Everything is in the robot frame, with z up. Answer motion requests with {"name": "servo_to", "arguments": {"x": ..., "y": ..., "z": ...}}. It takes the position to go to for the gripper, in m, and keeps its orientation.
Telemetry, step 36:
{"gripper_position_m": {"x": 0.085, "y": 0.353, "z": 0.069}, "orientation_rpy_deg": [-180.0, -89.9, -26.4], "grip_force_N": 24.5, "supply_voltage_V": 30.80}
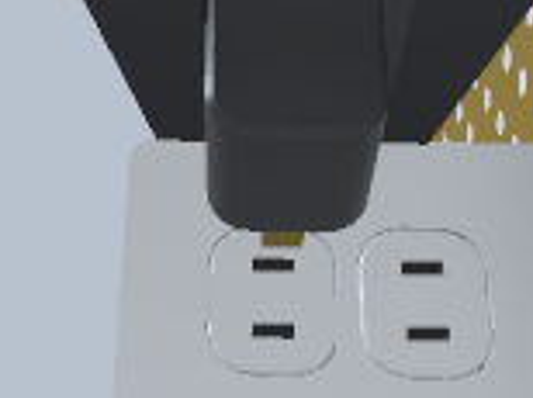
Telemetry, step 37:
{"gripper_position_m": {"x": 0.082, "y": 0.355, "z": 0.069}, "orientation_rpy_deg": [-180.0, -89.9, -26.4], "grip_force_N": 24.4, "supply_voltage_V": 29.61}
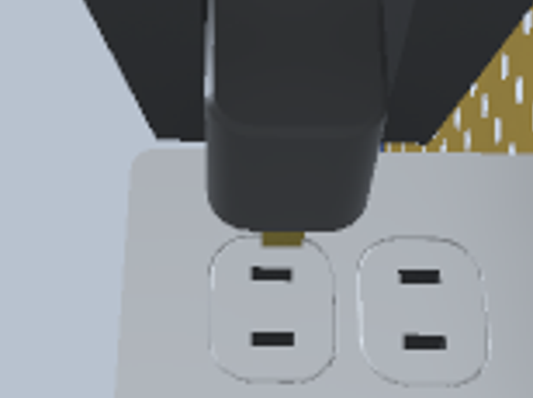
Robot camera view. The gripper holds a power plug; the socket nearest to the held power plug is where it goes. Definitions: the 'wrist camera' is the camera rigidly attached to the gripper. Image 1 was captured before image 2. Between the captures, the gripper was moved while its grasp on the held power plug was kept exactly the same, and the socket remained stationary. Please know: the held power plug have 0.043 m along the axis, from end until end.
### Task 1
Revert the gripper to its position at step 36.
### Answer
{"name": "servo_to", "arguments": {"x": 0.085, "y": 0.353, "z": 0.069}}
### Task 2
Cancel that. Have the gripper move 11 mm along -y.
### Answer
{"name": "servo_to", "arguments": {"x": 0.082, "y": 0.344, "z": 0.069}}
